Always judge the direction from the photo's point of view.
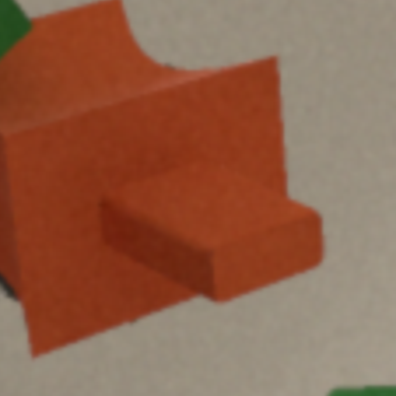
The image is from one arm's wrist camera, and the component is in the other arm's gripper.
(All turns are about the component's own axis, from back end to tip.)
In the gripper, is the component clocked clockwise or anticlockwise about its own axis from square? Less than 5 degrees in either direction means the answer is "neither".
Clockwise
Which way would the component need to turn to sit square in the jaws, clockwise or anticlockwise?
Anticlockwise
